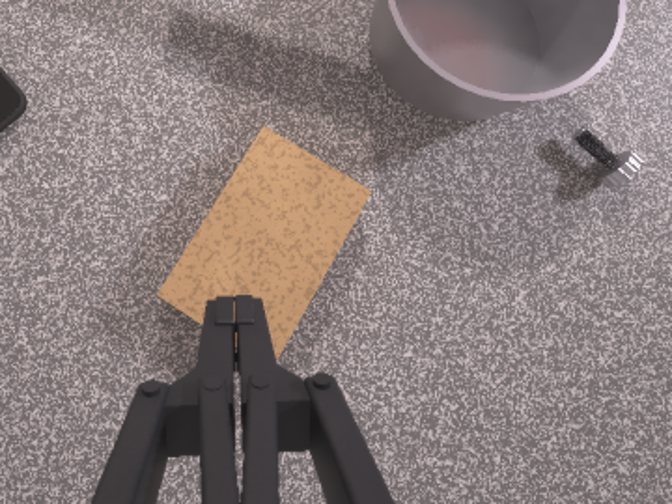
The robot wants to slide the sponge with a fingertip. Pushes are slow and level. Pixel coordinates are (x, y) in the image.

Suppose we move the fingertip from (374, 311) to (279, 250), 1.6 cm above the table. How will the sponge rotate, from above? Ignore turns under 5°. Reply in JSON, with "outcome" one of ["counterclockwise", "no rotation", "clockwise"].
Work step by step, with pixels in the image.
In the image, it goes mostly left.
The center of mass is at (265, 242).
The push's line passes through the center of mass.
Pushing left, through the center of mass, slides it with almost no turn.
Answer: {"outcome": "no rotation"}
